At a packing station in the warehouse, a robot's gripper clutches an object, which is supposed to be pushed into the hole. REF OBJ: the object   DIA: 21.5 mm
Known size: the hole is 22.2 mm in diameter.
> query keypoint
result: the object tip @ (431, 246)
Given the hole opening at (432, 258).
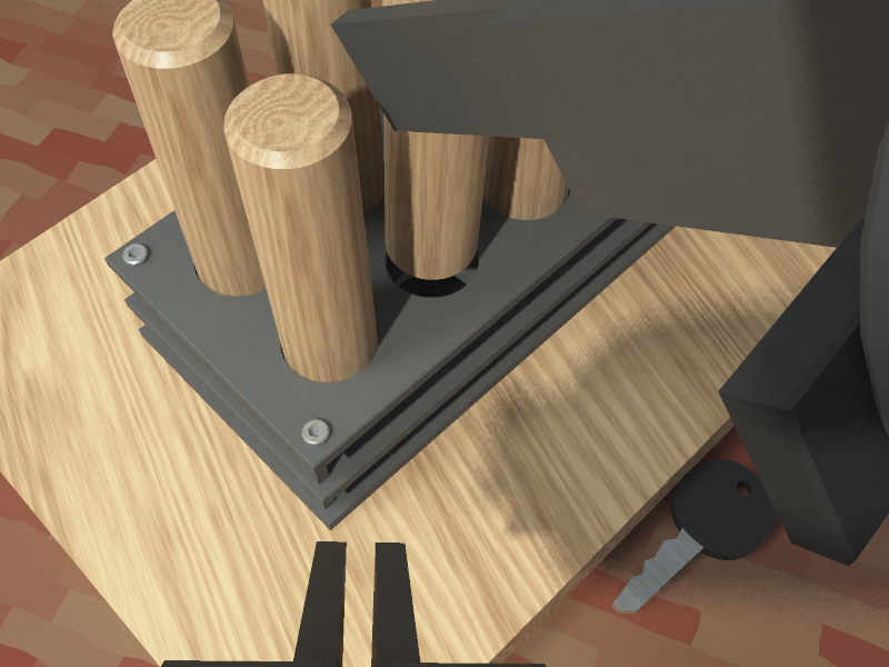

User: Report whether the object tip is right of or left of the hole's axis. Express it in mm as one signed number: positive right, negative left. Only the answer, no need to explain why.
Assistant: -0.1

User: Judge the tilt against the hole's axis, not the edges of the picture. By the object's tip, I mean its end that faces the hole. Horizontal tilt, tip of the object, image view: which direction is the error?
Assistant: Left

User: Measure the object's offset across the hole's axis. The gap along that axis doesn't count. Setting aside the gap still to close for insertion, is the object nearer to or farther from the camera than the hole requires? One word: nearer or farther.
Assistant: farther

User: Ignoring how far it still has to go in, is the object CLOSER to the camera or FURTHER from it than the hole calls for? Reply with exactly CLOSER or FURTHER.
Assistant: FURTHER
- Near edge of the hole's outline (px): (433, 297)
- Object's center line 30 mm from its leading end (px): (435, 162)
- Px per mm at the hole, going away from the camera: 3.4
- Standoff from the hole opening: 2.7 mm
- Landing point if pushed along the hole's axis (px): (431, 253)
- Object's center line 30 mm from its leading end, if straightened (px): (428, 161)
